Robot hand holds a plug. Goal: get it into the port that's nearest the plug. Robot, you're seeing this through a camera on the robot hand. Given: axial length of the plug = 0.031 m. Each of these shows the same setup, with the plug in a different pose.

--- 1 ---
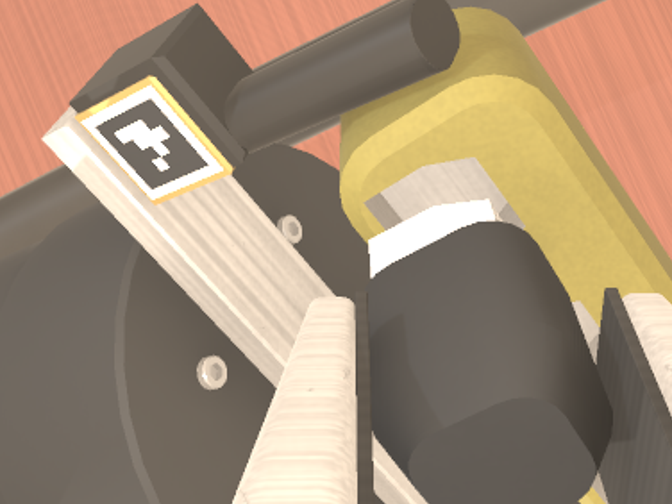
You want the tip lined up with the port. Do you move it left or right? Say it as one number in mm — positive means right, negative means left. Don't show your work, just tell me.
0.1
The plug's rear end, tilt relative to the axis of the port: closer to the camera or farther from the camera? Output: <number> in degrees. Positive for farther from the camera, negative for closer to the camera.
0.5

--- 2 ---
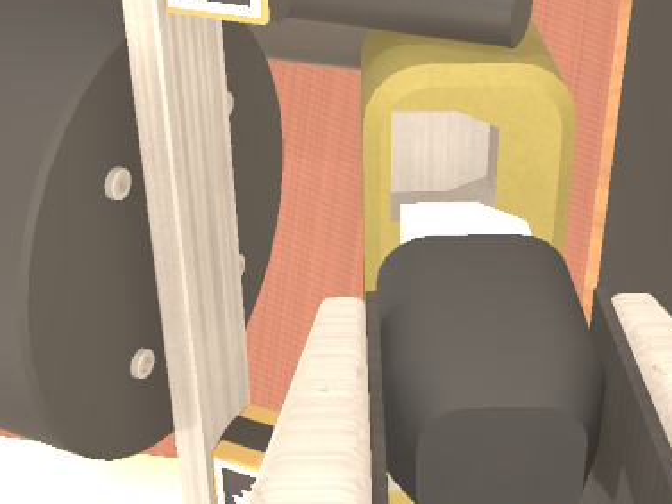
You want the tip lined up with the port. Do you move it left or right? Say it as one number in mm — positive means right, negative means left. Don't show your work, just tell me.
0.0
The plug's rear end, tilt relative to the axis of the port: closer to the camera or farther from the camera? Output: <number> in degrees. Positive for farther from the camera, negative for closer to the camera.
0.0

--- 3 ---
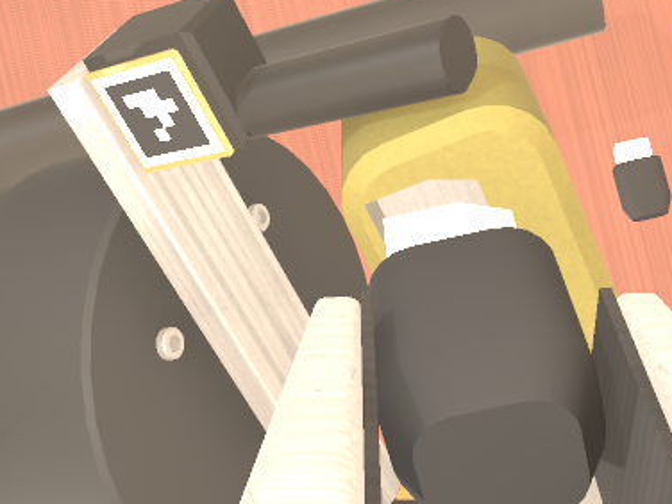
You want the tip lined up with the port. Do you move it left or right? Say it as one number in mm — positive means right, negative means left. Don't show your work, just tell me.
-1.5
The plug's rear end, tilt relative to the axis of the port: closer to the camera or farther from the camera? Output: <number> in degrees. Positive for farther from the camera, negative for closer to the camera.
0.0

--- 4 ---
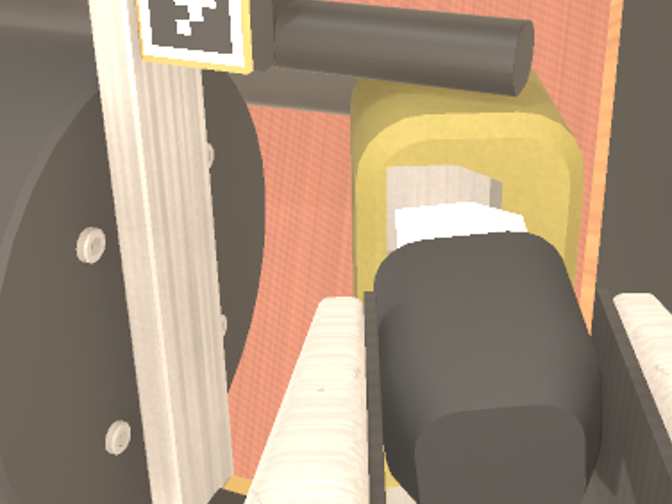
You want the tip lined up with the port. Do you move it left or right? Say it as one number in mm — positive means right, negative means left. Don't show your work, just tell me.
-1.0
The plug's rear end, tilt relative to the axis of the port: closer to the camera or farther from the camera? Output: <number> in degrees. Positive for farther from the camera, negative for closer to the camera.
1.9

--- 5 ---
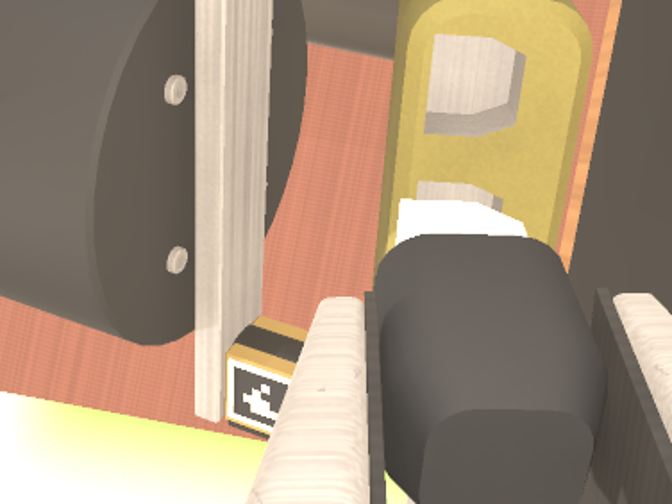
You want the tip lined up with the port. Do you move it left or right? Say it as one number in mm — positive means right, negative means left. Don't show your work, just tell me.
7.5
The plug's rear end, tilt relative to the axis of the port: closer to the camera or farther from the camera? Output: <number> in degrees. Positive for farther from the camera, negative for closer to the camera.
1.1

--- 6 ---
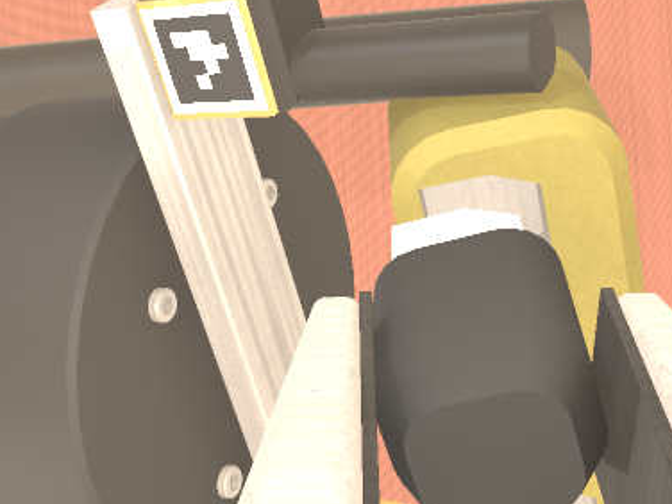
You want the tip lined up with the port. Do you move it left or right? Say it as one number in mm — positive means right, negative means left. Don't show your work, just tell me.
2.9
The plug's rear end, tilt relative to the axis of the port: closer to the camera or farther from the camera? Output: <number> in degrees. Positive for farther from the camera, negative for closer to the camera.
-2.2

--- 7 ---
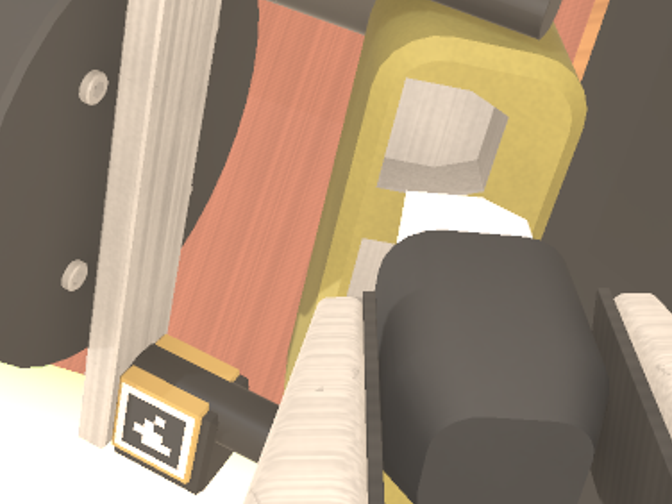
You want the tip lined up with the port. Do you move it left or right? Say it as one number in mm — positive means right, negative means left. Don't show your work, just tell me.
0.5
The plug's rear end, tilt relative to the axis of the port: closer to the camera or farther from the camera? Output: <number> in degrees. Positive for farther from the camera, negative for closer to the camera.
1.1

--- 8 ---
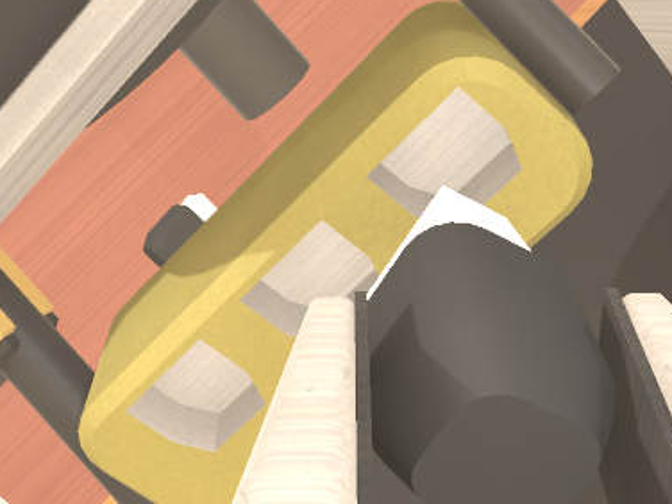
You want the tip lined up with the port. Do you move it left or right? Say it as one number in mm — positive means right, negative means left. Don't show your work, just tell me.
2.5
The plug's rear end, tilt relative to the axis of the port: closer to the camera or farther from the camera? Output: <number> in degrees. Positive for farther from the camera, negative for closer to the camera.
1.1
